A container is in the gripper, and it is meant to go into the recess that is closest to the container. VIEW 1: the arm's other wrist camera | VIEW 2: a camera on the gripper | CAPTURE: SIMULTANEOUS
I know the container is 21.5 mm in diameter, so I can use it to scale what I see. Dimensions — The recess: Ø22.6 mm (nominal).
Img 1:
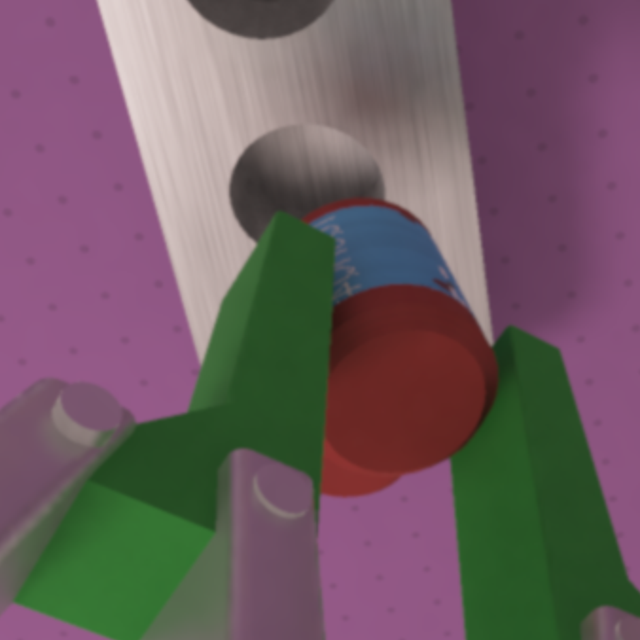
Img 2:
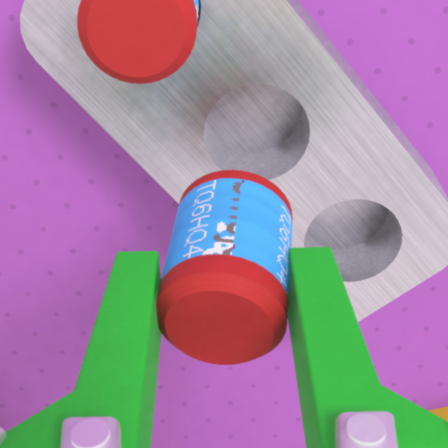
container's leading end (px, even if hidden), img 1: (353, 268)
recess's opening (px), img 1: (307, 194)
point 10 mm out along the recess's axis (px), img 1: (303, 230)
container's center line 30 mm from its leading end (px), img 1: (402, 402)
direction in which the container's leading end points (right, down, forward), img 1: [-0.18, -0.42, 0.89]
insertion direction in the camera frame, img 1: [0.00, -0.50, 0.87]
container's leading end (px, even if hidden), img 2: (236, 209)
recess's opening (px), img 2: (256, 134)
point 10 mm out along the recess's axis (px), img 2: (259, 154)
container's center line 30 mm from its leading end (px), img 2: (218, 328)
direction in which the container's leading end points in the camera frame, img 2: [0.12, -0.64, 0.76]
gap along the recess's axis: 22.8 mm
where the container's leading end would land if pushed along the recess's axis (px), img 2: (233, 156)
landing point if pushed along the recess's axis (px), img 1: (355, 183)
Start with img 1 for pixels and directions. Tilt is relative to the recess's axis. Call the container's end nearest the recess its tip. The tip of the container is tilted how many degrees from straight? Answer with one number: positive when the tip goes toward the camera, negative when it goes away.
-5.7°
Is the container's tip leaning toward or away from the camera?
It's leaning away from the camera.
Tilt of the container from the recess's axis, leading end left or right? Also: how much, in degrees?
left, 10.4 deg
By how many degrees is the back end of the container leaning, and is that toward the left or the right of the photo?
10.4°, toward the right.
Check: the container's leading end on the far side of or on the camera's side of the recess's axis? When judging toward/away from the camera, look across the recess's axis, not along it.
camera's side
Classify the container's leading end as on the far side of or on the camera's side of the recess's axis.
camera's side
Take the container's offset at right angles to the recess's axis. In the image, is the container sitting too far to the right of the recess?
Yes
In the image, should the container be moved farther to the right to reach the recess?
No
